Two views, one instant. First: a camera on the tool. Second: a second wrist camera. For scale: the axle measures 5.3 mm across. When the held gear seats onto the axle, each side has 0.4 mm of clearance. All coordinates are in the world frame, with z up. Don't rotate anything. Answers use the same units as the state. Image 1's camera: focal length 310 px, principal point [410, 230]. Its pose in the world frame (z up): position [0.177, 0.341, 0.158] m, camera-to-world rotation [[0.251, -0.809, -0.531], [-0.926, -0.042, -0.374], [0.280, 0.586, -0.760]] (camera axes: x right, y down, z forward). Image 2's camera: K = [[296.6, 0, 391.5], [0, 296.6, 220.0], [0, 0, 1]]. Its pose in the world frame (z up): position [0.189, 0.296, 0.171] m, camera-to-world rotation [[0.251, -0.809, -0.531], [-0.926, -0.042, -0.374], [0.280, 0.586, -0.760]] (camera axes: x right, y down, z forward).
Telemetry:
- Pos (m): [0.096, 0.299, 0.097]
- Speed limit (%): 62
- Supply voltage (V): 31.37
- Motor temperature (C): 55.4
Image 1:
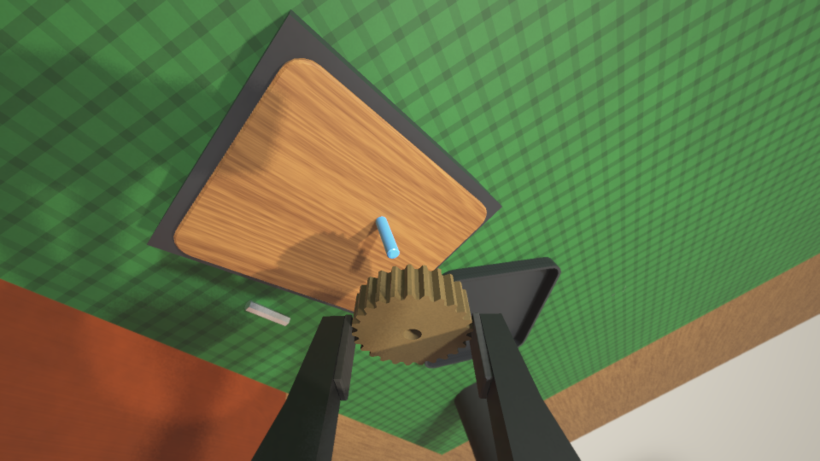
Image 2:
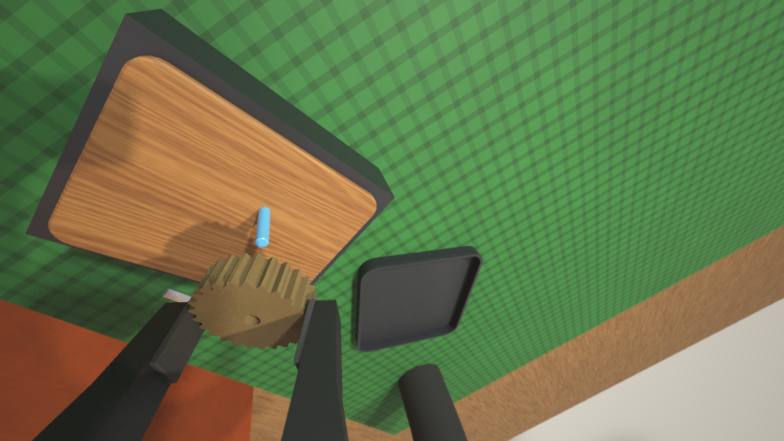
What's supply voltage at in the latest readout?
31.37 V
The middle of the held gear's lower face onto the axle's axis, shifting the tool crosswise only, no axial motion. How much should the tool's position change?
[0.003, 0.002, 0.000]
